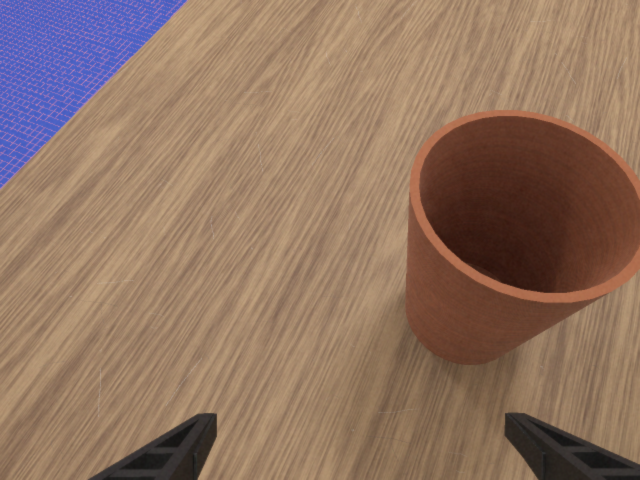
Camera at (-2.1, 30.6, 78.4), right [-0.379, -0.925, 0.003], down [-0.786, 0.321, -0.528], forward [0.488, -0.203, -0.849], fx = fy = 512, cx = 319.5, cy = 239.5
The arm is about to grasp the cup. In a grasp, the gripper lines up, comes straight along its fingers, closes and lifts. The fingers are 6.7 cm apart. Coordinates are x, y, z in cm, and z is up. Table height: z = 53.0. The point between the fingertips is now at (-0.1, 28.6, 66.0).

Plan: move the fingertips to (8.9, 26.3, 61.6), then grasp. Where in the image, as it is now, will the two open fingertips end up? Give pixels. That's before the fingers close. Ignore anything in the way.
(227, 210) and (394, 210)

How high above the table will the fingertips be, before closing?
8.6 cm

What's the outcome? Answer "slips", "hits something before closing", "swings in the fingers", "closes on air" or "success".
hits something before closing

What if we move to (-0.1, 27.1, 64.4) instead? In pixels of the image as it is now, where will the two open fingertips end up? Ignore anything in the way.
(284, 414) and (535, 414)

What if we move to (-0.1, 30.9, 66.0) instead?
(119, 464) and (418, 463)

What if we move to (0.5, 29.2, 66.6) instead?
(183, 405) and (479, 404)

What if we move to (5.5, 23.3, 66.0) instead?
(334, 181) and (552, 181)
